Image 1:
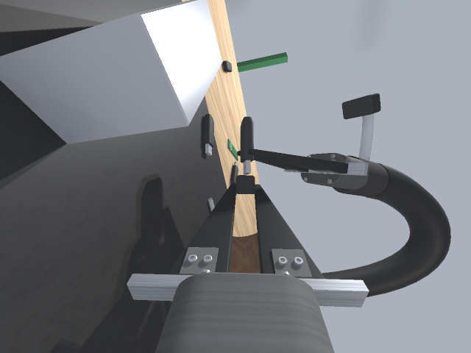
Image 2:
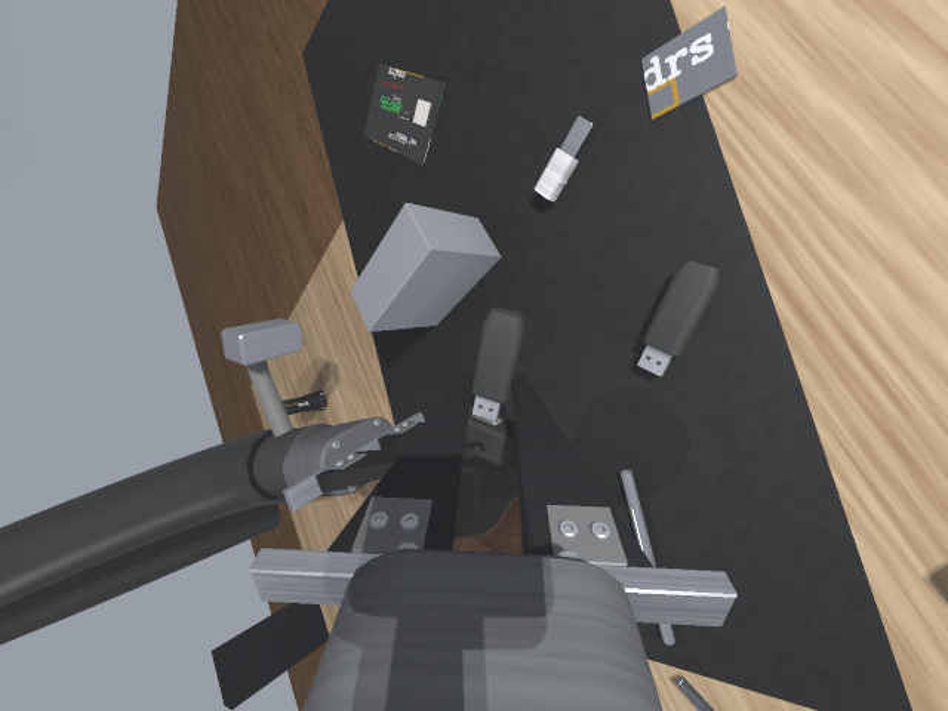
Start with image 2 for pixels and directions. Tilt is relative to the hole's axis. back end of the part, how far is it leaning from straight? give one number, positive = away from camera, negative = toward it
-2°
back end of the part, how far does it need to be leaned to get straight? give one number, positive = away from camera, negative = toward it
+2°
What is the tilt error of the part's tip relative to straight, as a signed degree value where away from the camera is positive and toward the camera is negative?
+2°
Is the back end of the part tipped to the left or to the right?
right
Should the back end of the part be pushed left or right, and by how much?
Left, 5°
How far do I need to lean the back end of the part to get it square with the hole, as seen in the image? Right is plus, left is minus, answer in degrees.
-5°
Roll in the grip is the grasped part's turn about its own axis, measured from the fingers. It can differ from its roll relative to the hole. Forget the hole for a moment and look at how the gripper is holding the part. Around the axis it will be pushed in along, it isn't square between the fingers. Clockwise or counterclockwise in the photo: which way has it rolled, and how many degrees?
clockwise, 16 degrees
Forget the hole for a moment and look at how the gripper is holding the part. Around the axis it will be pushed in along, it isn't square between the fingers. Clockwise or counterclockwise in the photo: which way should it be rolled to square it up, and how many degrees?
counterclockwise, 16 degrees
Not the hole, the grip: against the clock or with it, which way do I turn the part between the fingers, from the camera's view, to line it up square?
against
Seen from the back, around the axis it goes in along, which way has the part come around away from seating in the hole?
Counterclockwise
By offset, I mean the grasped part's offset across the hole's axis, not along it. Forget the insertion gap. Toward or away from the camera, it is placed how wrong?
Too much toward the camera
